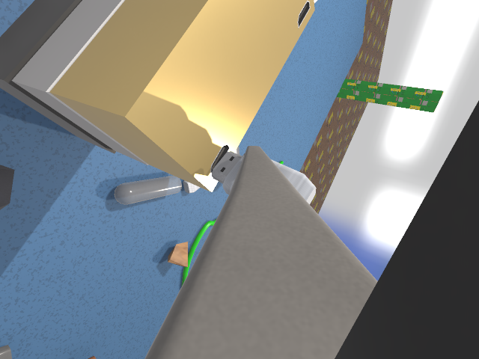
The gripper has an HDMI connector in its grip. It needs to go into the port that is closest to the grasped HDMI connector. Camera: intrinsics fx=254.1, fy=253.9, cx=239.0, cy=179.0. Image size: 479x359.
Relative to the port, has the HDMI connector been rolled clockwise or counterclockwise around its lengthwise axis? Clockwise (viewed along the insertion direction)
clockwise
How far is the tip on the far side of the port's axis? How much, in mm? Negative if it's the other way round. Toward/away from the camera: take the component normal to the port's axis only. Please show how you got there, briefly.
Tip at (221, 163), port at (219, 158)
Gap along the axis ≈ 1.9 mm
Pushed straight in, it lands at (217, 162)
Its miss has a component of 0.7 px toward the camera
Scale that way ≈ 1.31 px/mm
Offset = 0.7 / 1.31 = 0.5 mm
Answer: -0.5
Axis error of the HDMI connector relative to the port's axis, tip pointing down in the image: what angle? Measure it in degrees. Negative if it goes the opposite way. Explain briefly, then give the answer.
Tip at (221, 163)
10 mm back along its center line: (239, 172)
If it were straight, that would be at (240, 170)
The difference has a component of 2.4 px down in the image
At about 2.45 px/mm, that's 2.4 / 2.45 = 1.0 mm
Its tail end leans asin(1.0 / 10) = 6° that way, so its tip points up in the image
Answer: -6
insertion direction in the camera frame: [-0.82, -0.32, 0.47]
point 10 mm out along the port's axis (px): (238, 165)
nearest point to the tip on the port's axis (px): (223, 159)
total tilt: 6 deg
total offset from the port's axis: 1.7 mm
